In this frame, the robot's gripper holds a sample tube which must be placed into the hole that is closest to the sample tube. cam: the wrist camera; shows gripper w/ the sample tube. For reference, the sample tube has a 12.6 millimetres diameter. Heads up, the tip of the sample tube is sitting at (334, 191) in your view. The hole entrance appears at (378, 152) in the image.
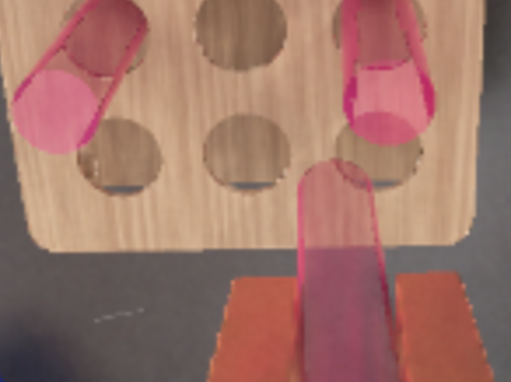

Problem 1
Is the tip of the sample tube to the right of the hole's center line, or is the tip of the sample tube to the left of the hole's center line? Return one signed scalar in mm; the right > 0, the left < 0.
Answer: -7.8
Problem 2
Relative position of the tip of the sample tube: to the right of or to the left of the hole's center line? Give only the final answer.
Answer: left
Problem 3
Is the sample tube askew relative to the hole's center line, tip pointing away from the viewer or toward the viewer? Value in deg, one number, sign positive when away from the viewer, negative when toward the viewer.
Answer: -1
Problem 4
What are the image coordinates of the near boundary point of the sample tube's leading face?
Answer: (332, 160)
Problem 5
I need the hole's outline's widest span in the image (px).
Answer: 89
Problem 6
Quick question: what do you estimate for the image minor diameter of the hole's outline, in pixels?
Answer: 80
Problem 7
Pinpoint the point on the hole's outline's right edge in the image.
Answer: (422, 150)
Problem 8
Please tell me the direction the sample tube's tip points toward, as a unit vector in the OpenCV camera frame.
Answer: [-0.08, -0.54, 0.84]
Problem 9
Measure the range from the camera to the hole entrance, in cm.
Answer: 17.5 cm
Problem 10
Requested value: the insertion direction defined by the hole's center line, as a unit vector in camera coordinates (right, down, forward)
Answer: [-0.05, -0.53, 0.85]
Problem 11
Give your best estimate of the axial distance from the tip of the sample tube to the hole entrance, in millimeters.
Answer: 11.5
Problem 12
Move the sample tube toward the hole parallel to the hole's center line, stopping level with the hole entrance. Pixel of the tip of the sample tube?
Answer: (334, 161)
